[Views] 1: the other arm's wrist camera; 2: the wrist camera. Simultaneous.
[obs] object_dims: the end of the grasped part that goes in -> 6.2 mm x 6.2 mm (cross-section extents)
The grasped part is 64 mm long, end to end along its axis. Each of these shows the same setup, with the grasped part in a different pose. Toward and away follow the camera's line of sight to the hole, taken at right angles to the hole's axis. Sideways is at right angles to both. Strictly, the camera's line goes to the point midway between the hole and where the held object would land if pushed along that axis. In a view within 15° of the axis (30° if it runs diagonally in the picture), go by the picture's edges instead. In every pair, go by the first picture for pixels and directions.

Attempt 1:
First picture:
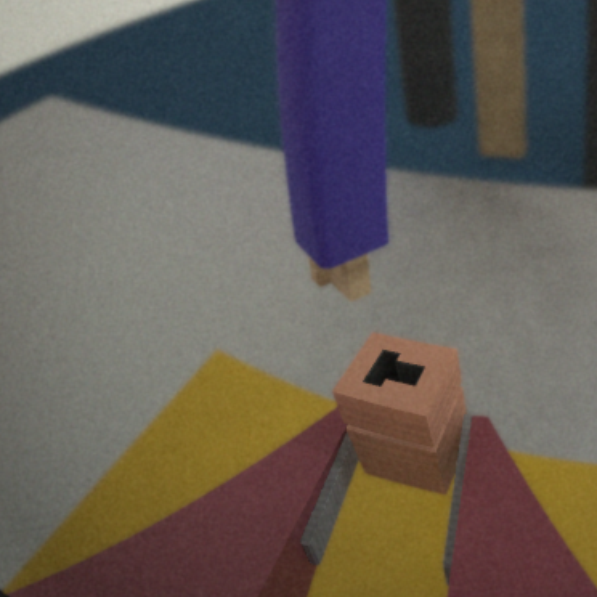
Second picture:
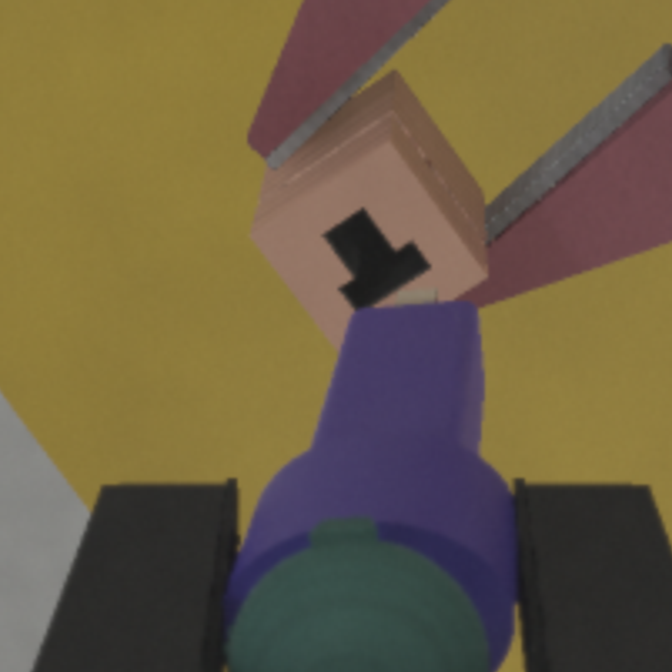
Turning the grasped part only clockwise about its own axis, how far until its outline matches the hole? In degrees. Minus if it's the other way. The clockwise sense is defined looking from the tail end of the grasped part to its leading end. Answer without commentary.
-28.8
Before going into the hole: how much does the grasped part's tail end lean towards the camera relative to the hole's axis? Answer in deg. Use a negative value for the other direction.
4.4
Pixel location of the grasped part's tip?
(346, 285)

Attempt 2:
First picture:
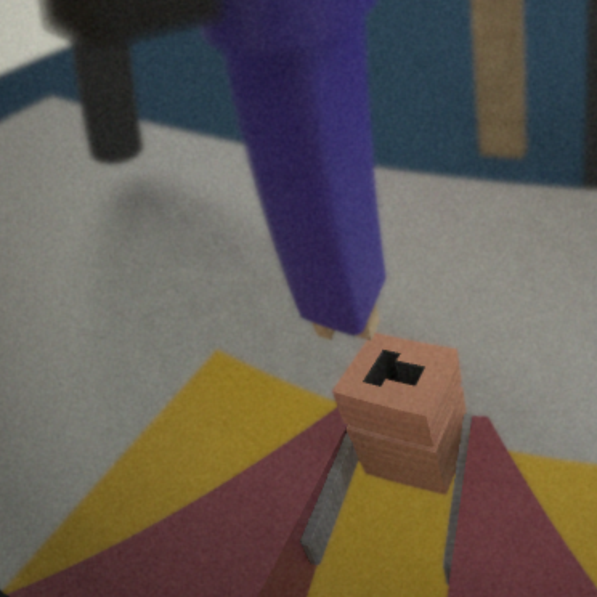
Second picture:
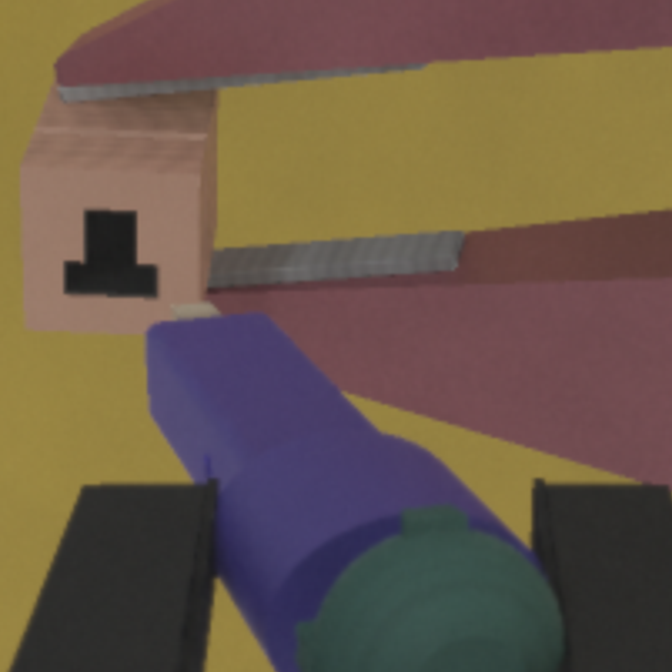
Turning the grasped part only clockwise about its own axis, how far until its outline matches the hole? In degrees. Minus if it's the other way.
2.8
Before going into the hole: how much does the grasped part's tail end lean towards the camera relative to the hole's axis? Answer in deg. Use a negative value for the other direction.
19.1
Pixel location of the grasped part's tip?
(351, 324)
